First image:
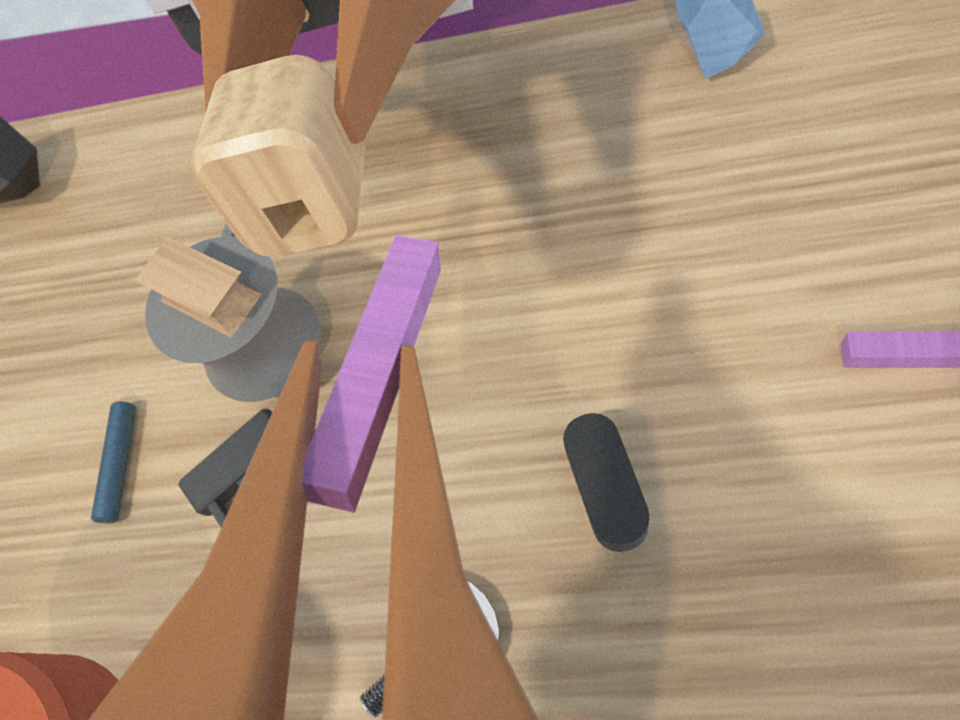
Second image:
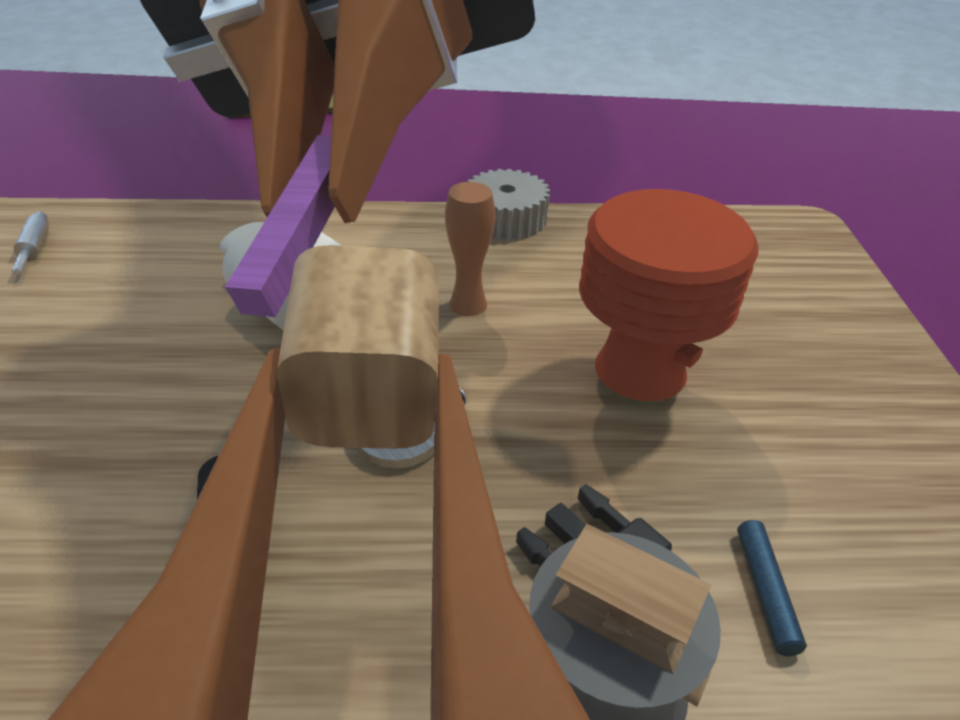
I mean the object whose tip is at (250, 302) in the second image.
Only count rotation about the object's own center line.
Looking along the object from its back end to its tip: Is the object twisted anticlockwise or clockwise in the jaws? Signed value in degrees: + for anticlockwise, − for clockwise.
+7

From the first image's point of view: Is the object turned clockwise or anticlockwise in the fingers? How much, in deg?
anticlockwise, 7°
